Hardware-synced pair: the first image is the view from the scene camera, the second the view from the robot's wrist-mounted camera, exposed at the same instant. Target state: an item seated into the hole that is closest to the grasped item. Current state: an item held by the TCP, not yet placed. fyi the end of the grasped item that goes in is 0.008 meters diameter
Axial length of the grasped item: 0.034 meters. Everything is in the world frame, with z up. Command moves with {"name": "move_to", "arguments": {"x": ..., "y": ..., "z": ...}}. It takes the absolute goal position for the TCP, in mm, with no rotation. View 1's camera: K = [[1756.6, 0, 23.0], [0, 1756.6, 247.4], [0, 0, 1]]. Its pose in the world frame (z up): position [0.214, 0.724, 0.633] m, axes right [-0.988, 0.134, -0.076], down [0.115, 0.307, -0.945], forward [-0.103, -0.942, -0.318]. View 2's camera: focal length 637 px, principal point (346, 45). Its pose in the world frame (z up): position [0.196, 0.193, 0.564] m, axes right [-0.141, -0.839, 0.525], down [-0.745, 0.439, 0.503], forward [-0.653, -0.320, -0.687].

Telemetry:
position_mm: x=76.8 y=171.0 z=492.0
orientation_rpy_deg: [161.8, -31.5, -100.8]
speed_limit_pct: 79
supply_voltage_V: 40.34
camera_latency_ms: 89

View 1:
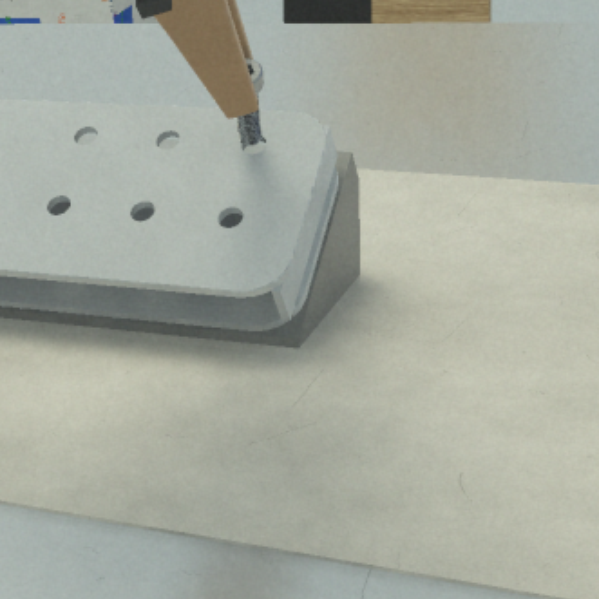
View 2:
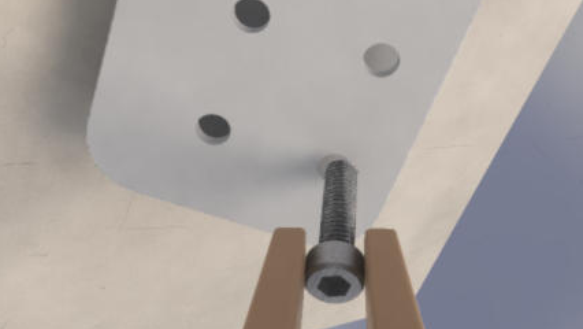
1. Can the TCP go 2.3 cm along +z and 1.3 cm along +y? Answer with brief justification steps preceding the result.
Now at x=76.8 y=171.0 z=492.0
Move by x=0.0 y=13.0 z=23.0
x: 76.8 + 0.0 = 76.8
y: 171.0 + 13.0 = 184.0
z: 492.0 + 23.0 = 515.0
Answer: {"name": "move_to", "arguments": {"x": 76.8, "y": 184.0, "z": 515.0}}
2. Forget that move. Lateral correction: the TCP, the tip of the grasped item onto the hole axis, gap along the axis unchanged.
{"name": "move_to", "arguments": {"x": 76.4, "y": 172.6, "z": 491.2}}
